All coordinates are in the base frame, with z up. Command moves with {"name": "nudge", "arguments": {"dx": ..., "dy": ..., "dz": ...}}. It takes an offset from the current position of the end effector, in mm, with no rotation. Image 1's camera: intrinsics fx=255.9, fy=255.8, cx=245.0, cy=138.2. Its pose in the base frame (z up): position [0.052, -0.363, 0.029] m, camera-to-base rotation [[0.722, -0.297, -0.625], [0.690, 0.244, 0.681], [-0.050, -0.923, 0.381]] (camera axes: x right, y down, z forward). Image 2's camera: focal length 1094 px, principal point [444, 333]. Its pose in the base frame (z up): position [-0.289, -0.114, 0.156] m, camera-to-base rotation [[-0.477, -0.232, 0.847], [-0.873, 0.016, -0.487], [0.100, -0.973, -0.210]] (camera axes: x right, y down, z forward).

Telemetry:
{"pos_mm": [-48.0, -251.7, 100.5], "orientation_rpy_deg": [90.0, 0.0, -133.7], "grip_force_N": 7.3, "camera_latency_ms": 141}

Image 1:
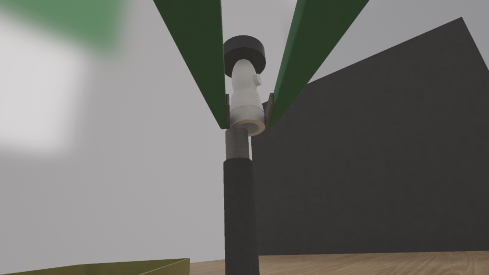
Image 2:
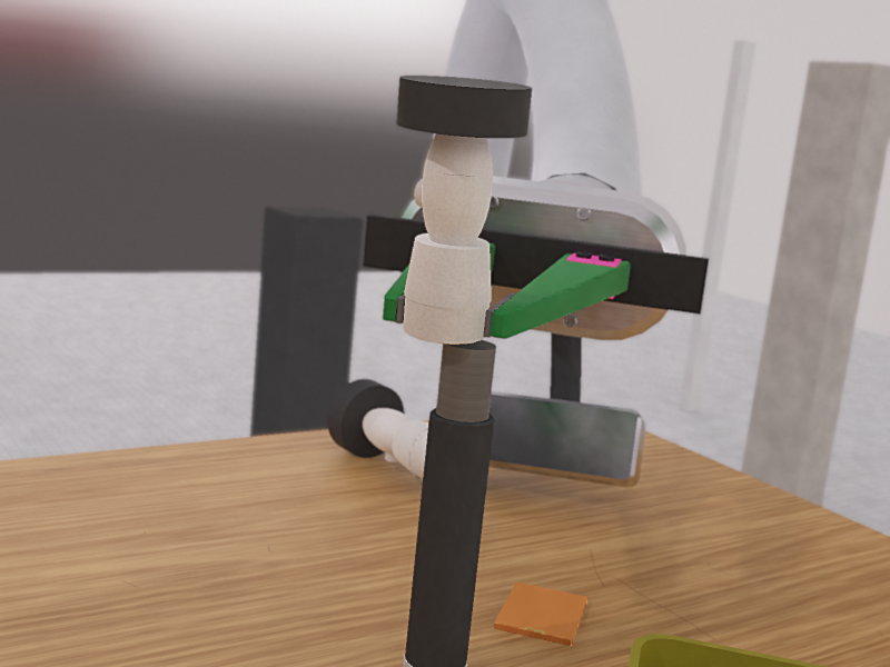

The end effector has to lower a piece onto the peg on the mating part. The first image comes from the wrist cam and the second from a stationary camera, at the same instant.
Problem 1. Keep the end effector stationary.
{"name": "nudge", "arguments": {"dx": 0.0, "dy": 0.0, "dz": 0.0}}
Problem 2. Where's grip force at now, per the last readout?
7.3 N
